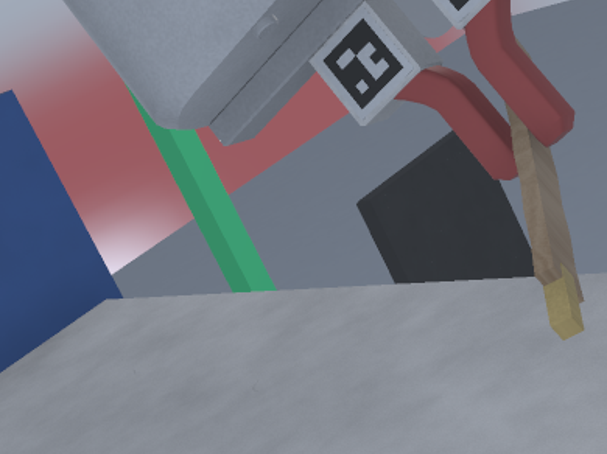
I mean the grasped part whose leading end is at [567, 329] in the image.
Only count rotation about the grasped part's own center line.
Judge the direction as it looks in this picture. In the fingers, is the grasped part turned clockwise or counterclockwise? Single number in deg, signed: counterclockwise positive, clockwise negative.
-16
